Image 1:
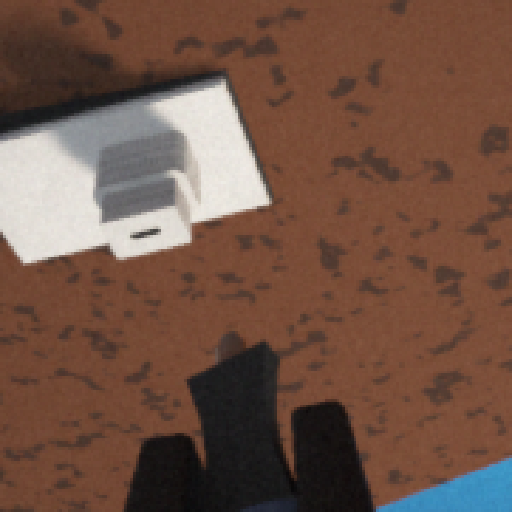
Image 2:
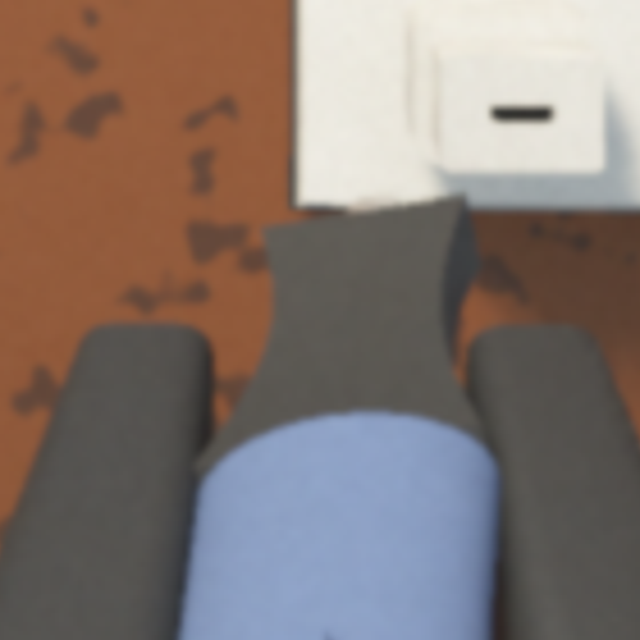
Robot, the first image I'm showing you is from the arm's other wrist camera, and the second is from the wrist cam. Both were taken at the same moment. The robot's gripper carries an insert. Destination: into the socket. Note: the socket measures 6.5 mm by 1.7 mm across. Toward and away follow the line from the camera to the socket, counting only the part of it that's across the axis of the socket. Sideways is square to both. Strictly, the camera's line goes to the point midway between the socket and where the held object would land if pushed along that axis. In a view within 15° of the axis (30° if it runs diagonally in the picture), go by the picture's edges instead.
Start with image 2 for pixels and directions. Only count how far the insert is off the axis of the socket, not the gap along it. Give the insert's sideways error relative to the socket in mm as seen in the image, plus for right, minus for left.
-14.0 mm
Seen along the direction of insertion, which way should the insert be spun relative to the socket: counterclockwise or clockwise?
It should be spun clockwise.
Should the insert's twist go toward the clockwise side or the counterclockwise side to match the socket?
clockwise
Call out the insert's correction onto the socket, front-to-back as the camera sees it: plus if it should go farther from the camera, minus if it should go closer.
+6.3 mm
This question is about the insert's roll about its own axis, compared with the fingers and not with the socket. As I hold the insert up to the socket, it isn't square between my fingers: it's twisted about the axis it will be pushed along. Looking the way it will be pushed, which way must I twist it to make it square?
Clockwise
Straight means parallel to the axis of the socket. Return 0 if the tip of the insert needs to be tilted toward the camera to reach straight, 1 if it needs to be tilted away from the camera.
1
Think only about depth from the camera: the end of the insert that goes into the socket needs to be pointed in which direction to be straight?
Away from the camera
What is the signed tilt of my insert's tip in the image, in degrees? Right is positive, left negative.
7°
